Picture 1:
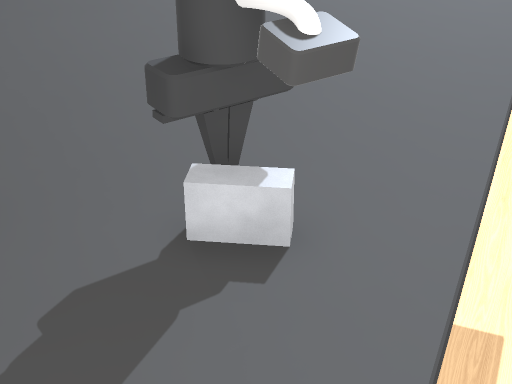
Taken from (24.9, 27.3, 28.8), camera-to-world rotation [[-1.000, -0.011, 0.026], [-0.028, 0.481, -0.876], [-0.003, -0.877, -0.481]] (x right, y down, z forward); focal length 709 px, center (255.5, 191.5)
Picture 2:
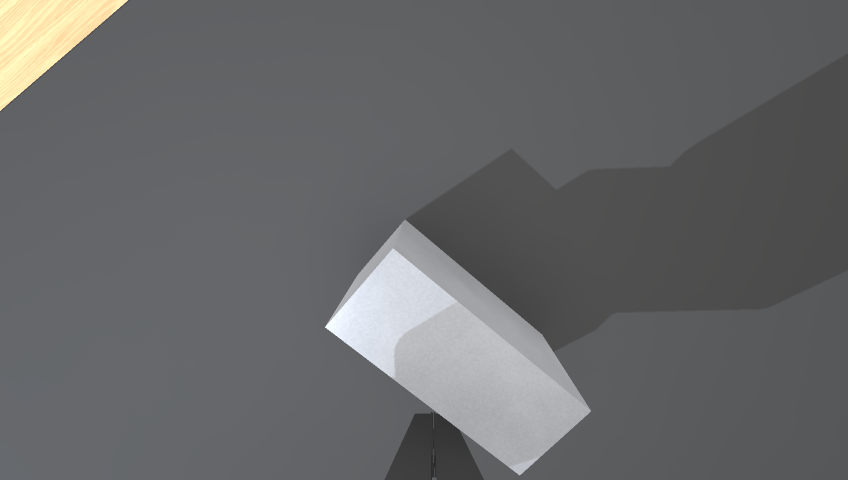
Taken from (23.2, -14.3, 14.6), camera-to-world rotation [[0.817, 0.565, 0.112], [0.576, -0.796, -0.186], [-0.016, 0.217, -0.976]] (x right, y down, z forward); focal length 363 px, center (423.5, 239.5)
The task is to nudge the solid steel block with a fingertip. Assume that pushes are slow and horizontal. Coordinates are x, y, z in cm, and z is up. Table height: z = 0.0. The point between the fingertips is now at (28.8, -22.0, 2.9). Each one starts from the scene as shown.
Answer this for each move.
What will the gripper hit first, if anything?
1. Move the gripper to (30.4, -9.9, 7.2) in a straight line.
The solid steel block
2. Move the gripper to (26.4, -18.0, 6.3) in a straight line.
The solid steel block
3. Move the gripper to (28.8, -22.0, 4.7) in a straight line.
Nothing
